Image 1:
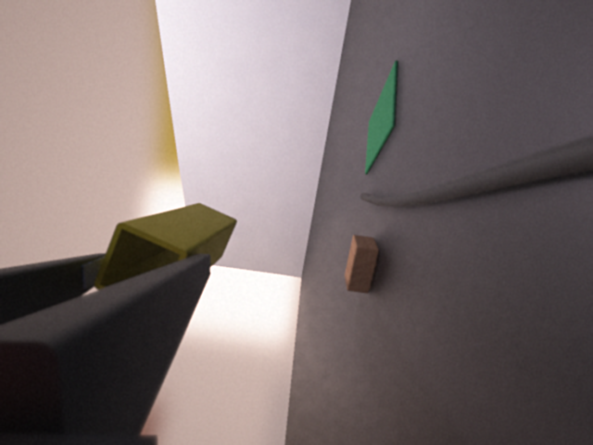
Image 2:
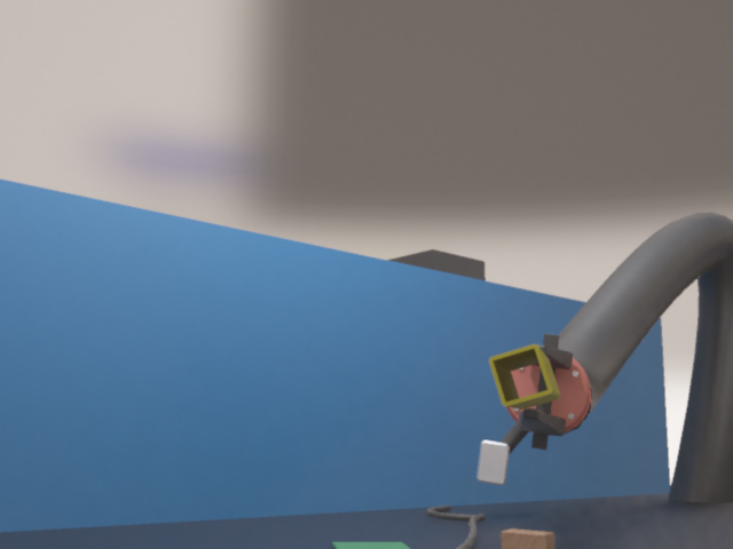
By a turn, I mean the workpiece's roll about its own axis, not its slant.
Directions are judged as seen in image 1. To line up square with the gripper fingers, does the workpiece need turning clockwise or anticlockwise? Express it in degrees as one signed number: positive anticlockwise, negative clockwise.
+24.2

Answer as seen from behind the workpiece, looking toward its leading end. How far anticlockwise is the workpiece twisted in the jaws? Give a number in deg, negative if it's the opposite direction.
-24.2

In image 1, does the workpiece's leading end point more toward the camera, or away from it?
Away

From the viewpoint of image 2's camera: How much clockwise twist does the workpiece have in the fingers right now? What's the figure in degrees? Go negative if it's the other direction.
-24.2

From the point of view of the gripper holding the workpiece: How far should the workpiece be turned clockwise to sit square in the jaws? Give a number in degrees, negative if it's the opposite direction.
-24.2
